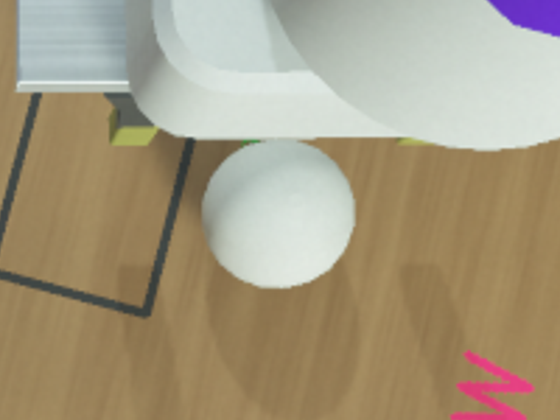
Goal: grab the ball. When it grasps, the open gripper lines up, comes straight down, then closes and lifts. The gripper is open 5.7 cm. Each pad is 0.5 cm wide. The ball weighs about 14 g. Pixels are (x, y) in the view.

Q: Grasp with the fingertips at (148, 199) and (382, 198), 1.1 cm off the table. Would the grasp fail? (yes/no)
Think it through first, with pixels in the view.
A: Way in: clear.
The fingers overlap it by 2.4 cm from their tips.
Width at the pads: 3.4 cm
Once gripped, the pads press on it about 10° from head-on.
Weight: about 14 g
Center of mass: (277, 213), 0.5 cm horizontally from the middle of where it's gripped
The pads can hold that.
Answer: no
